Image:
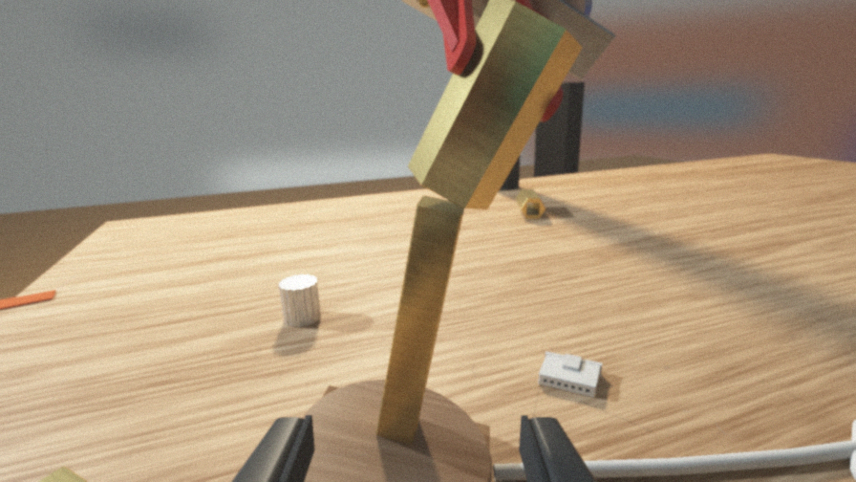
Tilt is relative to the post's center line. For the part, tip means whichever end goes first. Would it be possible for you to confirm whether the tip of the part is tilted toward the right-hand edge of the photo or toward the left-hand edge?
It is tilted toward the left-hand edge.

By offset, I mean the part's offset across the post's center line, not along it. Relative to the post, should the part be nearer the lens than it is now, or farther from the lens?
Nearer

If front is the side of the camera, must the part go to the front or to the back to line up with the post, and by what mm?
To the front, 2.0 mm.

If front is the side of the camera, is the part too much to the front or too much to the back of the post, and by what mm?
Too much to the back, 2.0 mm.
